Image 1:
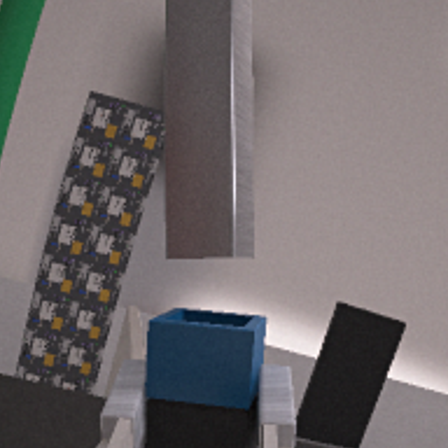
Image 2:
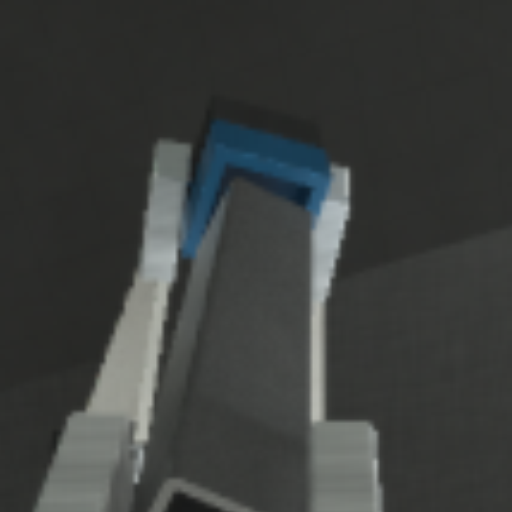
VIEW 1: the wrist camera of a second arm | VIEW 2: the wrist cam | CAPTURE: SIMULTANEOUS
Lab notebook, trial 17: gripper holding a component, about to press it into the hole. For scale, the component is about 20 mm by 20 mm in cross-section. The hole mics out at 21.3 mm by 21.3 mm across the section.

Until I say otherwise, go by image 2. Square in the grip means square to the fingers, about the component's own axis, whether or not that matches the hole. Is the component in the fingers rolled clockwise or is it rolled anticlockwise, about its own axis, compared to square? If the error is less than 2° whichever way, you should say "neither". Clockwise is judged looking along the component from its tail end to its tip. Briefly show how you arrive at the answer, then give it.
Across its tip, its midline runs from [214, 214] to [295, 252]
Square in the fingers, that would run from [209, 231] to [300, 234]
So it's rolled about 25° clockwise
Final answer: Clockwise

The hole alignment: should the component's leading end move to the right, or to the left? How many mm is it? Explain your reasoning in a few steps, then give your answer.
Tip at [255, 233], hole at [256, 216]
Gap along the axis ≈ 16.5 mm
Pushed straight in, it lands at [251, 207]
Its miss has a component of 3.1 px to the left
Scale that way ≈ 4.31 px/mm
Offset = 3.1 / 4.31 = 0.7 mm
Final answer: Right, 0.7 mm

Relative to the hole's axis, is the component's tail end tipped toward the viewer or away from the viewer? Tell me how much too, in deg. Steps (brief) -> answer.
If it were straight, the component would be seen about 22° from end-on
It's seen about 18° from end-on
Its tail end leans 22 - 18 = 4° toward the viewer, so its tip points away from the viewer
Final answer: Toward, 4°

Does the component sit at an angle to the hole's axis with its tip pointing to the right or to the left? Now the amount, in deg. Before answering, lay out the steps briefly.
Tip at [255, 233]
50 mm back along its center line: [242, 316]
If it were straight, that would be at [267, 332]
The difference has a component of 22.4 px to the left
At about 5.37 px/mm, that's 22.4 / 5.37 = 4.2 mm
Its tail end leans asin(4.2 / 50) = 5° that way, so its tip points to the right
Final answer: Right, 5°

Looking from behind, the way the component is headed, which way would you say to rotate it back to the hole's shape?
Counterclockwise.

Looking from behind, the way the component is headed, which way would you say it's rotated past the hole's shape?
Clockwise.
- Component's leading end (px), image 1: [211, 258]
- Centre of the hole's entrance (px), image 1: [211, 317]
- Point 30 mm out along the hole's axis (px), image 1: [220, 210]
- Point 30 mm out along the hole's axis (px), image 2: [262, 267]
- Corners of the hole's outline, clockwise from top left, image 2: [225, 163], [313, 187], [285, 268], [199, 245]
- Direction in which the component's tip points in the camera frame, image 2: [-0.03, -0.50, 0.87]
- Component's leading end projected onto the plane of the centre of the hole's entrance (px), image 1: [207, 316]

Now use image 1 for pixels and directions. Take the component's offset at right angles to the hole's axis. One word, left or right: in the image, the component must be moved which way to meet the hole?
right

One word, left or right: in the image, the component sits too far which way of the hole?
left
